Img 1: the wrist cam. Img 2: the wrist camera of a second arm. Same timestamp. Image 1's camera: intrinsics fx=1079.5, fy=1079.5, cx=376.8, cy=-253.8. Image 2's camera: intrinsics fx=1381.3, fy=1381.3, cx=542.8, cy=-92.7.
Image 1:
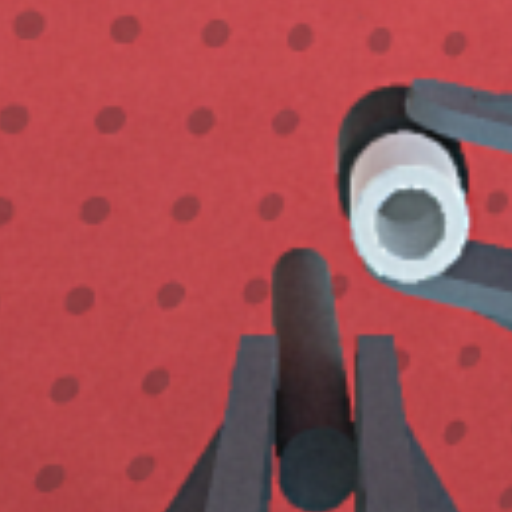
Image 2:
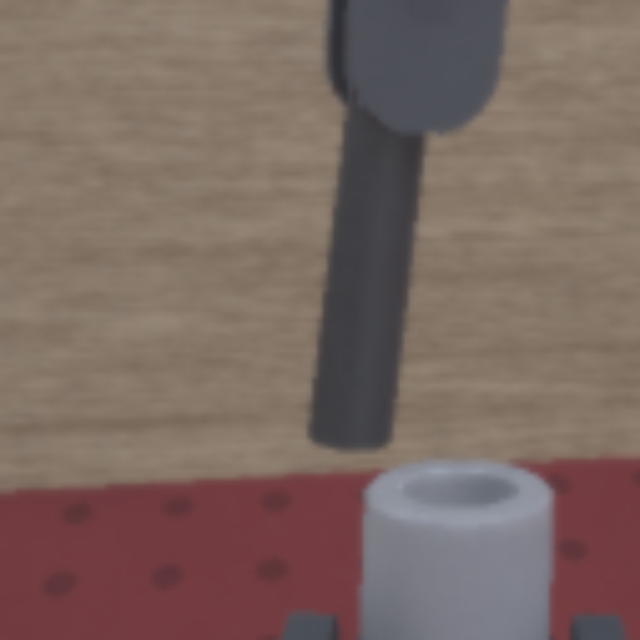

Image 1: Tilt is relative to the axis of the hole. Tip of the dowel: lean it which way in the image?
Right
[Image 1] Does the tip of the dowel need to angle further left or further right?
Further right
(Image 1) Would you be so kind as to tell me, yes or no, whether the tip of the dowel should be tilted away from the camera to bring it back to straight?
No
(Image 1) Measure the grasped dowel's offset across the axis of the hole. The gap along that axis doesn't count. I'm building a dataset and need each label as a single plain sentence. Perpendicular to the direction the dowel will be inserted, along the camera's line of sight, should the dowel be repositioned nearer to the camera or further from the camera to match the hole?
It should be repositioned nearer to the camera.
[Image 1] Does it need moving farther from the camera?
No.
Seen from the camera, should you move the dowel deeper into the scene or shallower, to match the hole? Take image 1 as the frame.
Shallower
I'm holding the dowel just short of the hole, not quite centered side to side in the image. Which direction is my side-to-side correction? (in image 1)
Rightward.
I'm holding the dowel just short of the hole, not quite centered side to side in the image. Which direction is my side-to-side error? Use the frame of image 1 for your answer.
Leftward.
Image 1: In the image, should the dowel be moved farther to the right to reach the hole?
Yes
